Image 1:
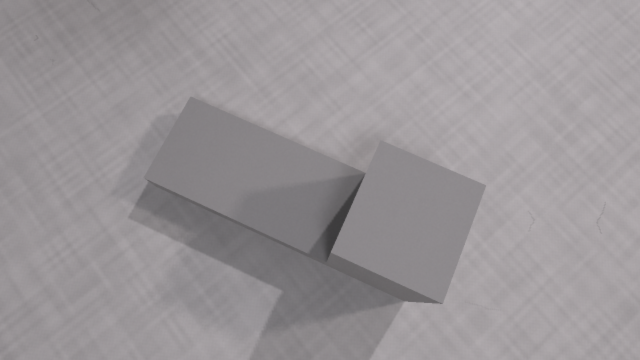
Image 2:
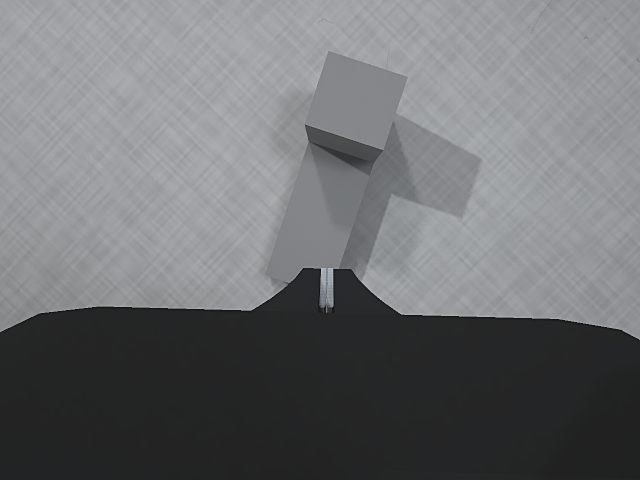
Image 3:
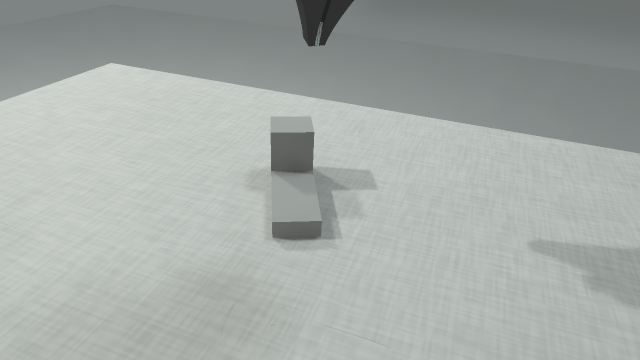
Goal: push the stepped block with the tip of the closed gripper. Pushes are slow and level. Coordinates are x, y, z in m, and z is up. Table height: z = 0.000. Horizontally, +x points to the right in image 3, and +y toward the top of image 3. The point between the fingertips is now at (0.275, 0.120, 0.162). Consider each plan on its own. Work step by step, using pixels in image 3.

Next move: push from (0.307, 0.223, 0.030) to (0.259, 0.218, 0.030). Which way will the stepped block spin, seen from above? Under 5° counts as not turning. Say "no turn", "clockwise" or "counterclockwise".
Center of mass: (292, 168)
Path: (340, 142) to (295, 143)
Looking along the push, its line passes 0.042 m right of the center of mass.
Pushing on the right turns it counterclockwise.
Answer: counterclockwise

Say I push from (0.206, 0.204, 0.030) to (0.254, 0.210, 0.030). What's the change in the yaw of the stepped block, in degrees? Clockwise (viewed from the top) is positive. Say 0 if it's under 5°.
Center of mass: (292, 168)
Path: (245, 146) to (290, 145)
Looking along the push, its line passes 0.034 m left of the center of mass.
Pushing on the left turns it clockwise.
Answer: 31

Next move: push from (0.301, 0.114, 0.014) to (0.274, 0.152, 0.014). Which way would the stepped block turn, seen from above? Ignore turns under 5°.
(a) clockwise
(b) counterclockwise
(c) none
Center of mass: (292, 168)
Path: (336, 211) to (308, 188)
The line of the push goes through the center of mass.
The fingertip meets that side 61° from head-on, so it slides along it, and the force ends up left of the center of mass.
That turns it clockwise.
Answer: a

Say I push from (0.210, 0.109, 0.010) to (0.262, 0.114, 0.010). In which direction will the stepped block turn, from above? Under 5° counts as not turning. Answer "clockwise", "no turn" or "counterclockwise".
Center of mass: (292, 168)
Path: (235, 214) to (293, 212)
Looking along the push, its line passes 0.061 m right of the center of mass.
Pushing on the right turns it counterclockwise.
Answer: counterclockwise

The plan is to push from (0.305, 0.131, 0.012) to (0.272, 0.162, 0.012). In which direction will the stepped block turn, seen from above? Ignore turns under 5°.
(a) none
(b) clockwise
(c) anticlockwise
Center of mass: (292, 168)
Path: (339, 202) to (306, 184)
Looking along the push, its line passes 0.001 m right of the center of mass.
The fingertip meets that side 50° from head-on, so it slides along it, and the force ends up left of the center of mass.
That turns it clockwise.
Answer: b
